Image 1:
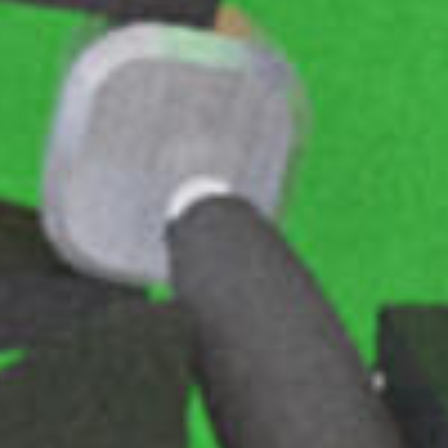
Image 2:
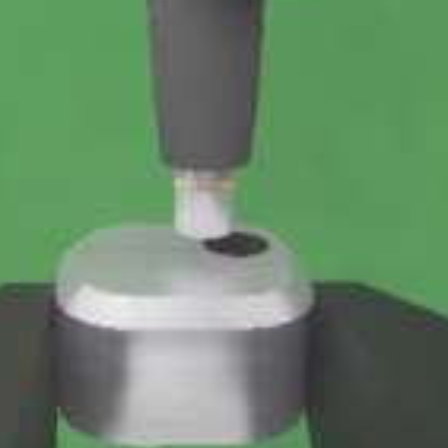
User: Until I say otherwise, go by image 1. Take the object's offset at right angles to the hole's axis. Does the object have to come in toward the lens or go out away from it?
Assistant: out

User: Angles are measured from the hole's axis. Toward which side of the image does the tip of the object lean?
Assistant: Left

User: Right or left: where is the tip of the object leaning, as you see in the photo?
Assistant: left

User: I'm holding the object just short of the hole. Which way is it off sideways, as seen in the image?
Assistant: Right.

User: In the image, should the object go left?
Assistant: Yes
